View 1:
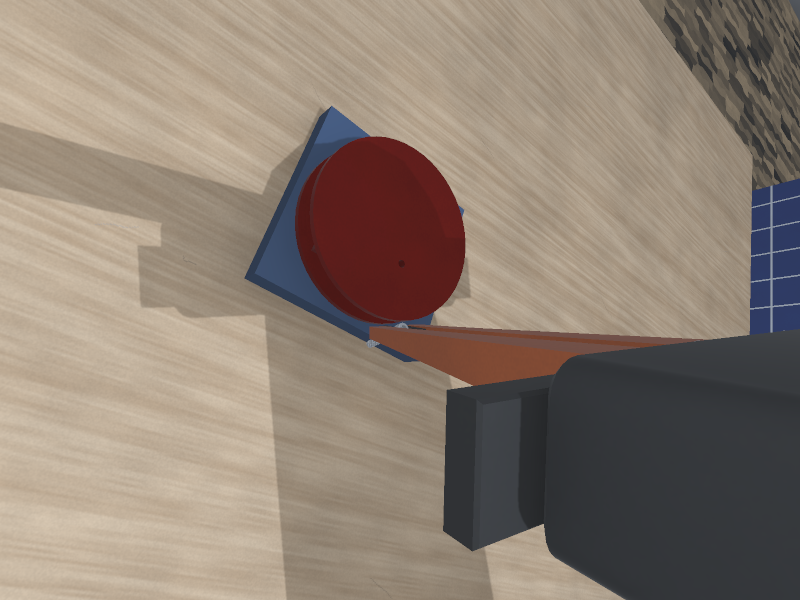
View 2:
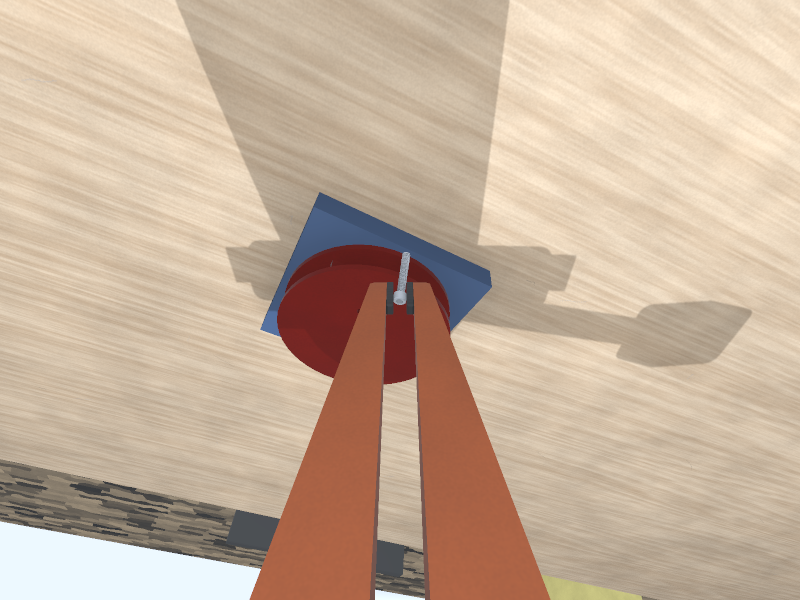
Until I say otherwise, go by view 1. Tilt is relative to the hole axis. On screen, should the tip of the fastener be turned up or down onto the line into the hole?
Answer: up

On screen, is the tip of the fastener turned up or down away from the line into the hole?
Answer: down

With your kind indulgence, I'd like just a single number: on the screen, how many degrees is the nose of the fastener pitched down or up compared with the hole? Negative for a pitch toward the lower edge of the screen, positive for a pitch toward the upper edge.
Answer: -10°

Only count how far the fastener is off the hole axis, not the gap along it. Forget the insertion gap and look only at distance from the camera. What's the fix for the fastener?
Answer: Move it away from the camera.

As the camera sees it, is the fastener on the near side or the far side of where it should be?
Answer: the near side

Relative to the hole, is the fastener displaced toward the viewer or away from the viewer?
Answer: Toward the viewer

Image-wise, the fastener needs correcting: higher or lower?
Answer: Higher

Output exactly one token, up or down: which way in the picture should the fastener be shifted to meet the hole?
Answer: up

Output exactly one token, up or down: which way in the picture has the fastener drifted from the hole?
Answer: down
